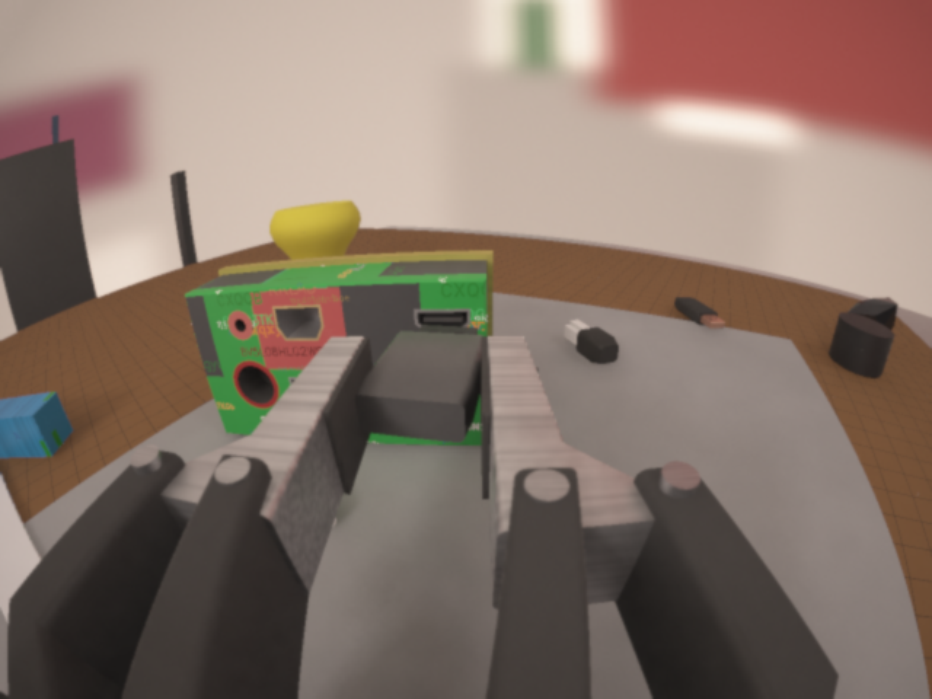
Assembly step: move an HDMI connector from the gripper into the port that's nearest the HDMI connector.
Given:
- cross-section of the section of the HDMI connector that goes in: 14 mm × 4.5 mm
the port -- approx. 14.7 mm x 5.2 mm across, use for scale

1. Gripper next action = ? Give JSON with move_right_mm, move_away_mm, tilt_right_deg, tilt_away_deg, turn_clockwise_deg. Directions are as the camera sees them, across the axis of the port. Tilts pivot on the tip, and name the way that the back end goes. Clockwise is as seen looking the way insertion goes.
{"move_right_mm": -2.9, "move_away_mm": 3.6, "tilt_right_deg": 6, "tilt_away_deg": -3, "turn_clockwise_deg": -1}
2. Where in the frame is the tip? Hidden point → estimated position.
[450, 334]
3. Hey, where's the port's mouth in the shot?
[442, 320]
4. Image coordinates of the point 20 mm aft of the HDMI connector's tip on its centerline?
[431, 372]
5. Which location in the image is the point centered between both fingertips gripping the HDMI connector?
[426, 375]
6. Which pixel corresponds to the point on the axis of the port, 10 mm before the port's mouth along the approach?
[438, 333]
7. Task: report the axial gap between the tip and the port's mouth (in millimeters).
16.9
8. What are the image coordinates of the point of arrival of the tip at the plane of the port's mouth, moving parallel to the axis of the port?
[455, 311]
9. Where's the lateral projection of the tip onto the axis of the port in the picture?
[435, 344]
